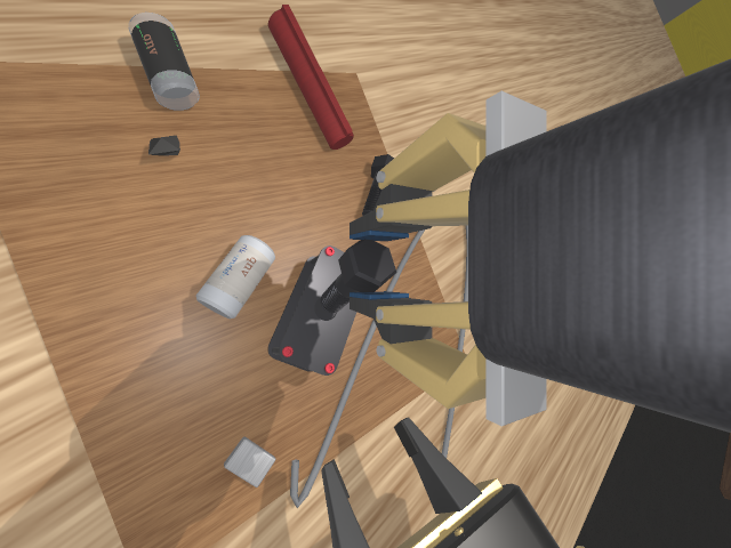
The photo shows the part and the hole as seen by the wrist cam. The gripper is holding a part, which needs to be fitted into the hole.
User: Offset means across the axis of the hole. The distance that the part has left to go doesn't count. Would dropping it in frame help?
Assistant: Yes

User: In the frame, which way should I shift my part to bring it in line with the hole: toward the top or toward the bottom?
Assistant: bottom

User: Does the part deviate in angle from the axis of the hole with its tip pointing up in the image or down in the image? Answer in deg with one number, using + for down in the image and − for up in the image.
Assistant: 14.2

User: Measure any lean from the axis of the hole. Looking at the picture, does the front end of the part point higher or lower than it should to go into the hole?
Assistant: lower

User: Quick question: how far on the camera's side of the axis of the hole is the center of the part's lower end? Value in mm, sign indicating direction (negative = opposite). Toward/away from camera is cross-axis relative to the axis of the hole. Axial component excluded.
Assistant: 0.9
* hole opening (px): [326, 308]
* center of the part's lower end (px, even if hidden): [331, 302]
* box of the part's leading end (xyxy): [320, 291, 341, 312]
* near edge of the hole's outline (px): [314, 311]
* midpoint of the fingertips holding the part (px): [368, 266]
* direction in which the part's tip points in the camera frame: [-0.45, 0.43, 0.79]
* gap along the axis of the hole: 12.8 mm
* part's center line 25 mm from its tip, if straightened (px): [347, 297]
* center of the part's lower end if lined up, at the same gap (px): [333, 306]
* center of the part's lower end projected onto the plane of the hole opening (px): [323, 304]
